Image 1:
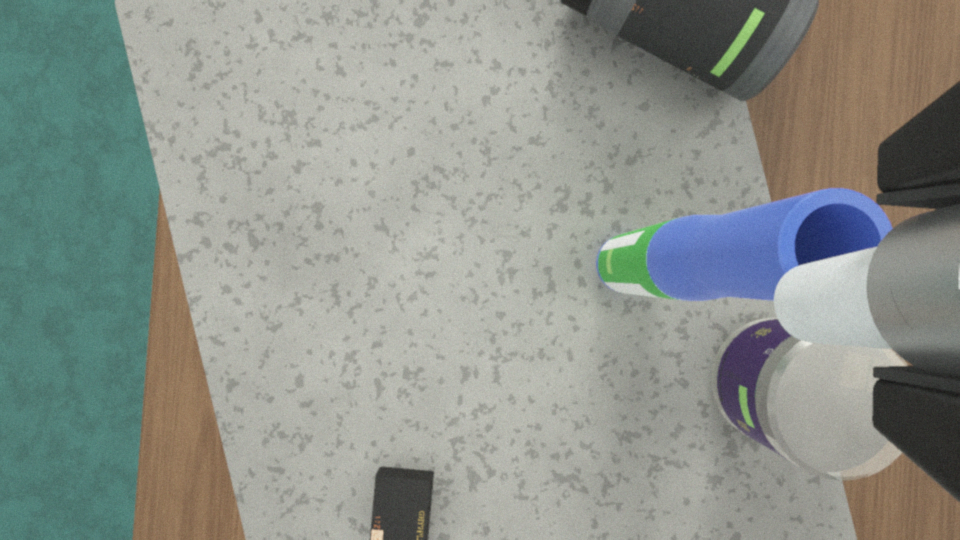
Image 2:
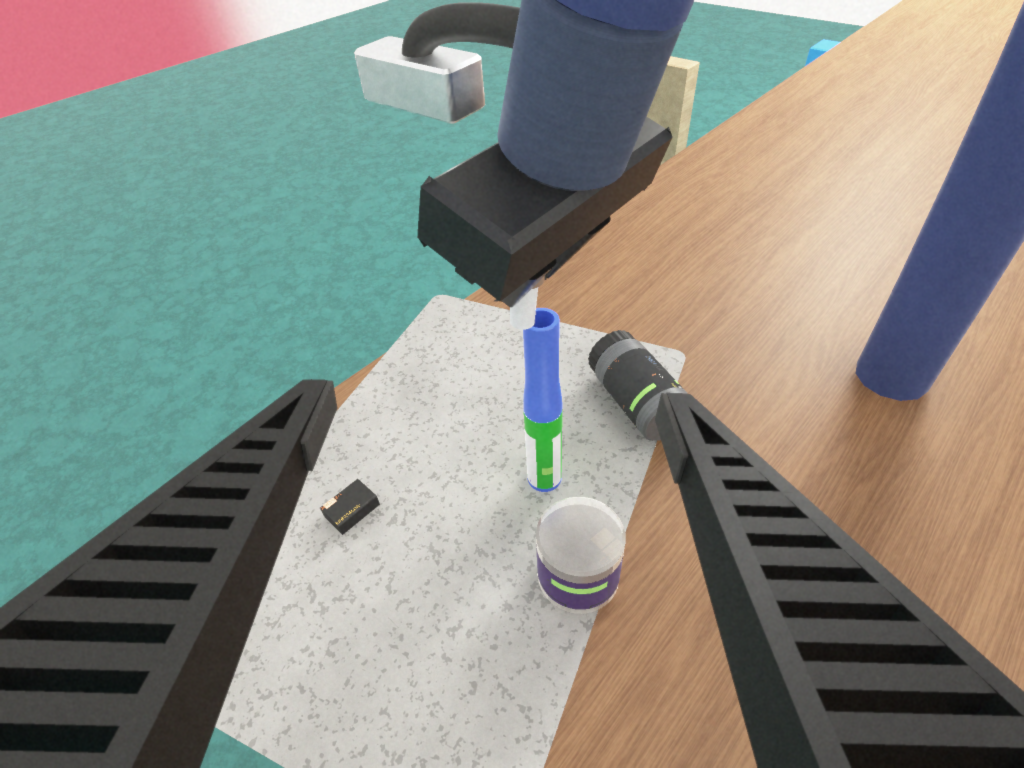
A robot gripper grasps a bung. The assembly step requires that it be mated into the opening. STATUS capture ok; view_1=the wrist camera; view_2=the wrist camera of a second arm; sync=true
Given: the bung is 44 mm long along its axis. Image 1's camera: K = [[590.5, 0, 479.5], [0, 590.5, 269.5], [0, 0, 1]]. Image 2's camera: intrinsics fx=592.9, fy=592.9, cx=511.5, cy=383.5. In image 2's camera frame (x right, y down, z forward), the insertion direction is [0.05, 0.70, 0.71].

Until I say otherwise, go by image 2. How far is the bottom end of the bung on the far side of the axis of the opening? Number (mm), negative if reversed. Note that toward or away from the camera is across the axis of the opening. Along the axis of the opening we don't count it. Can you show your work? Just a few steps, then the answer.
Image 2: tip at [522, 322], opening at [540, 319]
Image 1: tip at [812, 303], opening at [838, 246]
Let g be the gap along the axis, d the offset away from image 2's camera, and s the offset to the right in image 2
s ≈ -10.6 mm
In image 2 it looks -1.4 mm out along the axis: 0.77 g + 0.63 d + 0.01 s = -1.4
In image 1 it looks -4.5 mm out along the axis: 0.52 g - 0.47 d + 0.71 s = -4.5
Solving: g = 1.9 mm, d = -4.4 mm
So: -4.4
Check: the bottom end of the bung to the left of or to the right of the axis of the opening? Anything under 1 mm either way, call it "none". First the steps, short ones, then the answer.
Tip at [522, 322], opening at [540, 319]
Gap along the axis ≈ 1.9 mm
Pushed straight in, it lands at [522, 324]
Its miss has a component of 18.7 px left
Scale that way ≈ 1.76 px/mm
Offset = 18.7 / 1.76 = 10.6 mm
So: Left
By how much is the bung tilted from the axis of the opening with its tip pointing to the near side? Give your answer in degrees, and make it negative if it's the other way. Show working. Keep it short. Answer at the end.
If it were straight, the bung would be seen about 50° from end-on
It's seen about 53° from end-on
Its rear end leans 53 - 50 = 3° to the far side, so its tip points to the near side
So: +3
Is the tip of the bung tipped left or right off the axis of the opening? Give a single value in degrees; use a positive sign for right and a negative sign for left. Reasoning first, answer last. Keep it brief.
Tip at [522, 322]
10 mm back along its center line: [522, 307]
If it were straight, that would be at [521, 308]
The difference has a component of 1.6 px right
At about 1.81 px/mm, that's 1.6 / 1.81 = 0.9 mm
Its rear end leans asin(0.9 / 10) = 5° that way, so its tip points left
So: -5
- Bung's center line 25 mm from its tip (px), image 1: [924, 294]
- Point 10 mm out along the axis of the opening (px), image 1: [875, 243]
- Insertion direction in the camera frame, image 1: [0.00, 0.01, 1.00]
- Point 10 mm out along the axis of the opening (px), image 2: [540, 305]
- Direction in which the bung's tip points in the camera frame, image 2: [-0.03, 0.74, 0.68]
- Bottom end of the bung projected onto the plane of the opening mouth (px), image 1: [806, 302]
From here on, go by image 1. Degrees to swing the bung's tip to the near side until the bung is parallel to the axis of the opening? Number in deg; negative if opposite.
-2
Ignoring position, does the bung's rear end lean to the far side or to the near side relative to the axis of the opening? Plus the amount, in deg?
Far side, 2°
